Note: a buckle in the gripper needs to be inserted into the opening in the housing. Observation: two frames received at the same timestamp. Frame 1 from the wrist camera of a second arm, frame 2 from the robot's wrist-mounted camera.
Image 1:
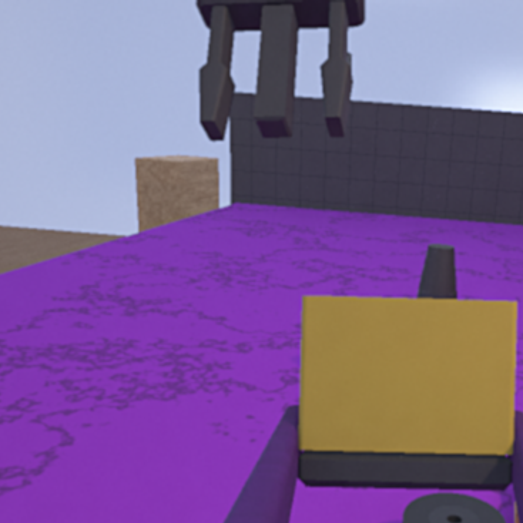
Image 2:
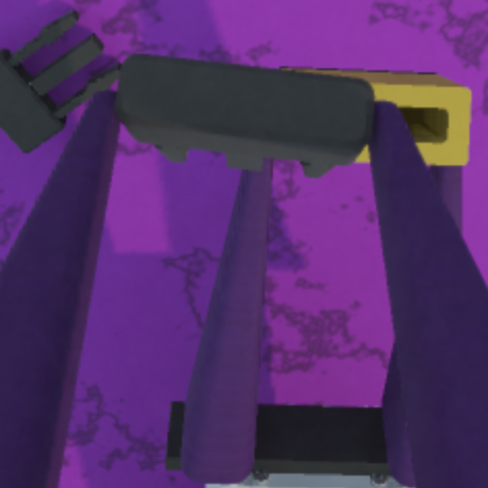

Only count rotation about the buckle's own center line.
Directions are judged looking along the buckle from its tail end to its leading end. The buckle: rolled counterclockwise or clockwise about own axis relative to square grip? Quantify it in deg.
clockwise, 5 deg

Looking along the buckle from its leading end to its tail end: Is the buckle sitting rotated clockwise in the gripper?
no

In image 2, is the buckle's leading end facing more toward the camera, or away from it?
away

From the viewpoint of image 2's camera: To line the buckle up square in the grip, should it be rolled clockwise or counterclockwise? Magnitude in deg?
counterclockwise, 5 deg

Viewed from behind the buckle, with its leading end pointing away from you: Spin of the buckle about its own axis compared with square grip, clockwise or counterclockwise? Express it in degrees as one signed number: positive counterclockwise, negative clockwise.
-5
